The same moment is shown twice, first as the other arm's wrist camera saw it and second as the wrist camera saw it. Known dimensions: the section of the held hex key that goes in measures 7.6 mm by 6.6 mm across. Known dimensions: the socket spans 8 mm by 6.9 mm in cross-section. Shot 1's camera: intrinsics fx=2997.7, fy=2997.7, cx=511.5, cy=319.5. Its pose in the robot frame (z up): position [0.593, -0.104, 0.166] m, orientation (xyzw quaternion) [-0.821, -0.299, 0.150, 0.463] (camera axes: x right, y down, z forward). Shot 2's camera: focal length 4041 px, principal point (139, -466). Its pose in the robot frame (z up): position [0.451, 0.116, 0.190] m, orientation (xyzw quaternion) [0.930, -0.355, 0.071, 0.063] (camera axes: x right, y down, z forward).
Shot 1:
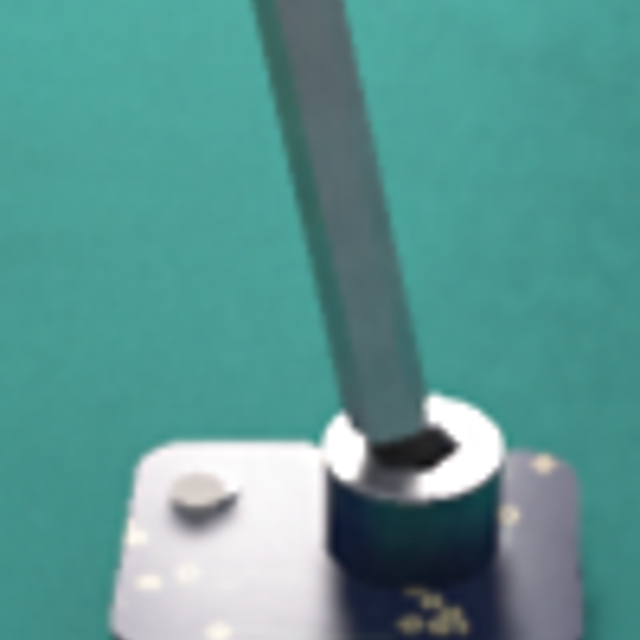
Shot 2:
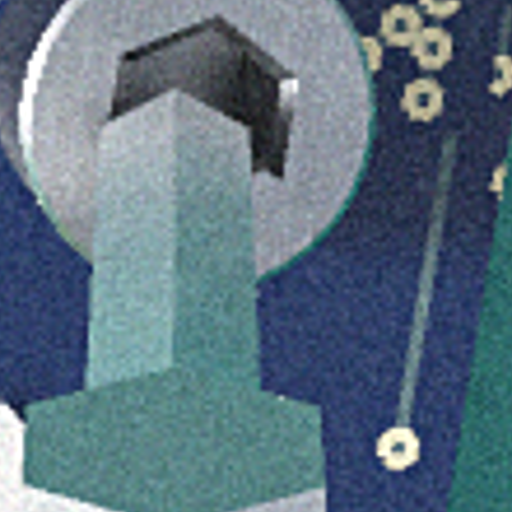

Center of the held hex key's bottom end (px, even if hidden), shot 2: (174, 164)
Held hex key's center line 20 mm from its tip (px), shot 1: (346, 222)
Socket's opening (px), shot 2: (201, 119)

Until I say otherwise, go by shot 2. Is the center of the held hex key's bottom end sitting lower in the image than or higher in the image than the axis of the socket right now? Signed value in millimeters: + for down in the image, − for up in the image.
1.8

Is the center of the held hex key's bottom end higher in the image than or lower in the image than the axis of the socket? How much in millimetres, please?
1.8 mm lower

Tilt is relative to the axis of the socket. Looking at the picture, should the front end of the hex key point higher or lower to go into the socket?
lower
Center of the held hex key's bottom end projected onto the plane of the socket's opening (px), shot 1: (391, 438)
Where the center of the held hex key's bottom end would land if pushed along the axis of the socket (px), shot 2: (170, 159)
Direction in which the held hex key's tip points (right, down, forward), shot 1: [0.18, 0.91, 0.38]
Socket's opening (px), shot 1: (412, 445)
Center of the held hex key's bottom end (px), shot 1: (391, 429)
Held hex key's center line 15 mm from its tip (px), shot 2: (173, 311)

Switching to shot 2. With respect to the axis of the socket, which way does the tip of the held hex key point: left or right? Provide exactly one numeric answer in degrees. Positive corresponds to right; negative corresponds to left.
11

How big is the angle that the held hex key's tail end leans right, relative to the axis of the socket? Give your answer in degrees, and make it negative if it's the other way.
-11
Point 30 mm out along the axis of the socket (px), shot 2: (355, 287)

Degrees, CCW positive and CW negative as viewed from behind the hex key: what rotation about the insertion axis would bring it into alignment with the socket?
-10°

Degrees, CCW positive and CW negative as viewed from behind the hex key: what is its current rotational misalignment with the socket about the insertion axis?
10°

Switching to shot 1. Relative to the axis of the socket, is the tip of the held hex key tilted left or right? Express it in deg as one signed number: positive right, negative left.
12
